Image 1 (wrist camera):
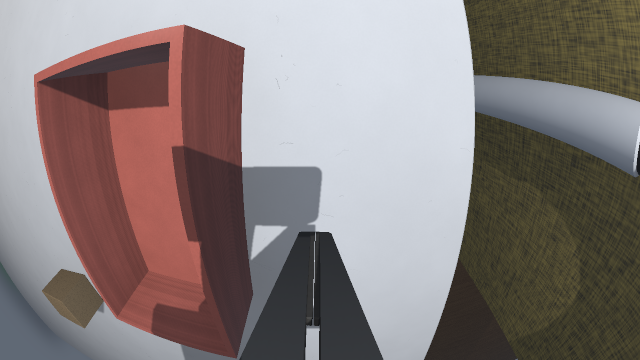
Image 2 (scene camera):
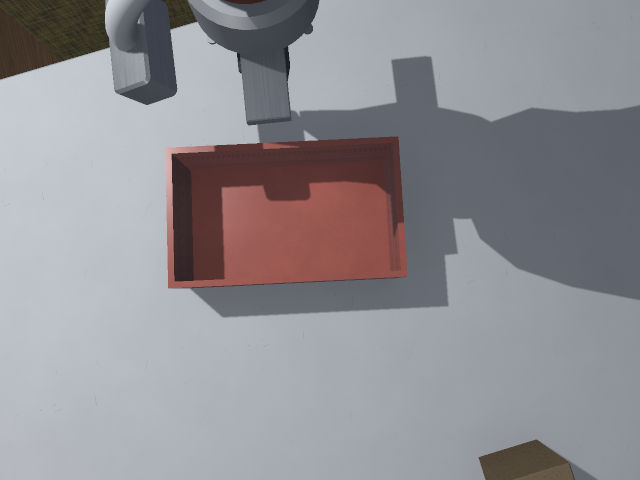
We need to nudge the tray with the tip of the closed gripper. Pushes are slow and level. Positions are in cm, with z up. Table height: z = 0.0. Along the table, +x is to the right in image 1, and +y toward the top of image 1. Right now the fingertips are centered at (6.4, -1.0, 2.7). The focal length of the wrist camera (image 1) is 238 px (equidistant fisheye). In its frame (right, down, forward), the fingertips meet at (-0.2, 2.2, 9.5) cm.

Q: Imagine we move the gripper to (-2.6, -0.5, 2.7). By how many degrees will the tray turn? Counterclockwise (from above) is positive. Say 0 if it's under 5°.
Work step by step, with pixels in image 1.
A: The push goes from (315, 235) to (135, 215).
In image 1, it goes mostly left.
The center of mass is at (153, 208). Projected to the push's height, it's at (145, 216).
The push's line passes through the center of mass.
Pushing left, through the center of mass, slides it with almost no turn.
Answer: 0
